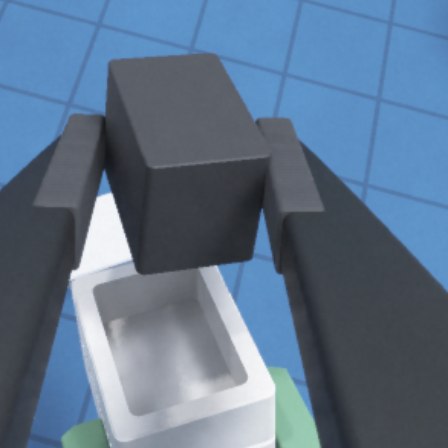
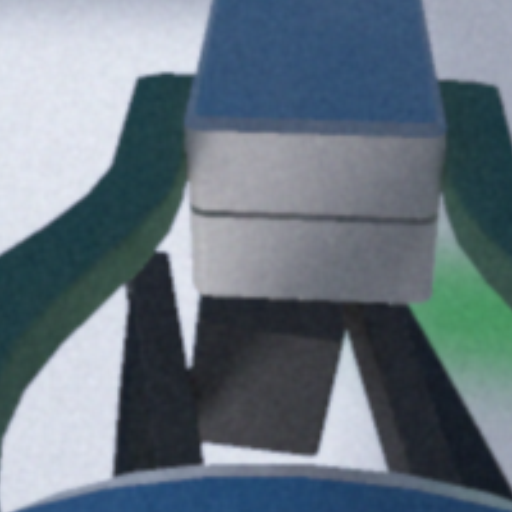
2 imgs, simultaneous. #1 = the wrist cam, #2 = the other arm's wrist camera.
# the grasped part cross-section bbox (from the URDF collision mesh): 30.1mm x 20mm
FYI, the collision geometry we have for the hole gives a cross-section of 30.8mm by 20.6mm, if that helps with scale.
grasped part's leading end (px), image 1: (173, 207)
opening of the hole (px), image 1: (165, 331)
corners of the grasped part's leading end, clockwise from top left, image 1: (101, 160), (203, 150), (255, 261), (137, 277)
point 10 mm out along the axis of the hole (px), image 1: (161, 290)
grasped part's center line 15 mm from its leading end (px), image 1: (181, 139)
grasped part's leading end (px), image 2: (274, 257)
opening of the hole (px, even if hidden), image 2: (313, 195)
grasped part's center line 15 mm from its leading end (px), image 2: (260, 334)
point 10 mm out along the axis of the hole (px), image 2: (312, 254)
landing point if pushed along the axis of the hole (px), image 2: (273, 150)
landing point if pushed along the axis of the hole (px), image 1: (180, 286)
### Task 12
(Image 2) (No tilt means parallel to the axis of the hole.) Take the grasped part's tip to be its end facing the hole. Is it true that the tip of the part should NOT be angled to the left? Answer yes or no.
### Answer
no
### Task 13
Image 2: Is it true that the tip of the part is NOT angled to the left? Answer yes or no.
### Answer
yes
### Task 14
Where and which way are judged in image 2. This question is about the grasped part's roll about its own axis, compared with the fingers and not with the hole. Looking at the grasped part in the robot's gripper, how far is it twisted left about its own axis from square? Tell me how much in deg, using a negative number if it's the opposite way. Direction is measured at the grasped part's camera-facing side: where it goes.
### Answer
16
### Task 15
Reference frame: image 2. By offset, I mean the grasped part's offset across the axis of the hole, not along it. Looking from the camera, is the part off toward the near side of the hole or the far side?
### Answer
Far side
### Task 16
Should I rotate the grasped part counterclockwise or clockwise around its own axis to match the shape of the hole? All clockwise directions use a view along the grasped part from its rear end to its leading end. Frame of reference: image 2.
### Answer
counterclockwise
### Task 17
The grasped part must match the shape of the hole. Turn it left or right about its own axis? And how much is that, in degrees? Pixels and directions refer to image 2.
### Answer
2 deg left
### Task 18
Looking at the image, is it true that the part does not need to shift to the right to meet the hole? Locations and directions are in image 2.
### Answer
No
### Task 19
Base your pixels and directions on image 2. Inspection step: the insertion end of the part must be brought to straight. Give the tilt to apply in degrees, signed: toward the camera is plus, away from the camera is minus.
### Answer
2°
